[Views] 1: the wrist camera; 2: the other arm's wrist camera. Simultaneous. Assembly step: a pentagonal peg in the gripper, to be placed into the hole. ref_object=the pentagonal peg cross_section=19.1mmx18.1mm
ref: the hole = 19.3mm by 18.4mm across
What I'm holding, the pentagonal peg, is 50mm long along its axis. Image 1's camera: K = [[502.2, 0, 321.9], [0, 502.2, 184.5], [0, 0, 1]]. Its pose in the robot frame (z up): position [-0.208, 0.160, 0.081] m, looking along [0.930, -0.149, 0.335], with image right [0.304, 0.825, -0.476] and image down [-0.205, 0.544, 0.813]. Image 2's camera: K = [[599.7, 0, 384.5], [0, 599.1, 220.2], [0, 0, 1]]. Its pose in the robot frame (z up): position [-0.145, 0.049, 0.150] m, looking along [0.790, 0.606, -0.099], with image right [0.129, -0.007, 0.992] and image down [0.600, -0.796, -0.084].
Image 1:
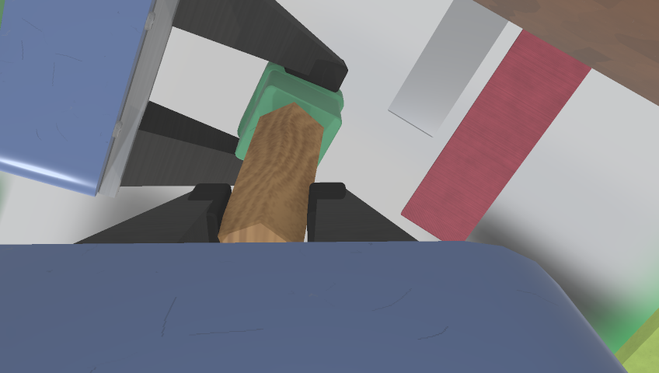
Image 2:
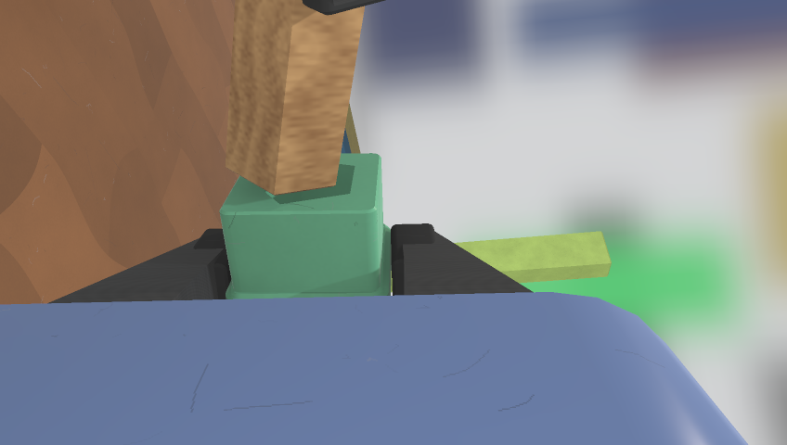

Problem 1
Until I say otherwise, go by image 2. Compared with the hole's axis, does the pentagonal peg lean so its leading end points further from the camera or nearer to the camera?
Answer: further

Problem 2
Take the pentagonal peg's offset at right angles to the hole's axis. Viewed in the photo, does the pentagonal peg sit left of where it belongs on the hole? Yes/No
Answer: Yes

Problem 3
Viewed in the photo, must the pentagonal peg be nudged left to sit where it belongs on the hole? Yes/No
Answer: No

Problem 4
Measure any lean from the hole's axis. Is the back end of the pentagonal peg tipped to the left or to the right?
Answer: right

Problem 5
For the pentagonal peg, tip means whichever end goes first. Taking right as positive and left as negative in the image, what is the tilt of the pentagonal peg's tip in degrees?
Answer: -12°

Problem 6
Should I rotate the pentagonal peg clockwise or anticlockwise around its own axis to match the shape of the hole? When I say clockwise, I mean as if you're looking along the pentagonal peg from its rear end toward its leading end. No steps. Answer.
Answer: clockwise

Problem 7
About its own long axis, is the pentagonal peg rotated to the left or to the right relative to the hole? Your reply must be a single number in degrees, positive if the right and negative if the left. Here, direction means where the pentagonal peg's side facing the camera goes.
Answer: 19

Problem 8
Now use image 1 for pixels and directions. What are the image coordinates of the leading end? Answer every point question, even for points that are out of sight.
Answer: (291, 130)

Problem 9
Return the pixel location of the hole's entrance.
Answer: (287, 139)

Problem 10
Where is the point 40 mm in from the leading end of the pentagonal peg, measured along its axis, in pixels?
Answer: (266, 222)

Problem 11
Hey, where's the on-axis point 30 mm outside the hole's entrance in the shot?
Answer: (282, 187)

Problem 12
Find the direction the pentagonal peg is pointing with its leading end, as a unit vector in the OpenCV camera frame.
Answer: [0.10, -0.63, 0.77]

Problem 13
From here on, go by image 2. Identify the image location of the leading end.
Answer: (283, 170)

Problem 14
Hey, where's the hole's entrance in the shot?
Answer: (306, 179)

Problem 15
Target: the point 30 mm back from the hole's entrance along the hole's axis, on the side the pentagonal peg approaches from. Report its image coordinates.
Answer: (289, 4)

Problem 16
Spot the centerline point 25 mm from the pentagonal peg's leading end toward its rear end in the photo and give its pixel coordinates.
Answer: (299, 28)

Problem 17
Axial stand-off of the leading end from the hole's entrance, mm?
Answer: 2 mm

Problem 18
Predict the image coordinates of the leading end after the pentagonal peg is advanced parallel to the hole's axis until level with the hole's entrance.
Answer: (284, 181)

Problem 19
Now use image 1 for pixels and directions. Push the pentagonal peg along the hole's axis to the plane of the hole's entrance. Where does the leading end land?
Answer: (291, 127)
